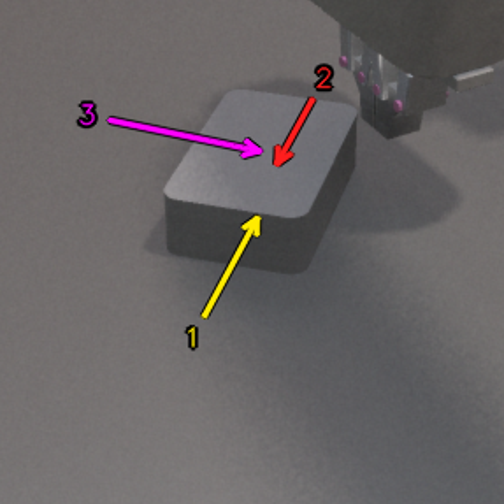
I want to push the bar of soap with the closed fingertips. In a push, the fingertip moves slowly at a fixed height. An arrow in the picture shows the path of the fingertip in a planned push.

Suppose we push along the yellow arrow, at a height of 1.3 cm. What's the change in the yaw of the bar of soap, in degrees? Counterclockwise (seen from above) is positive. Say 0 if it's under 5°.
0
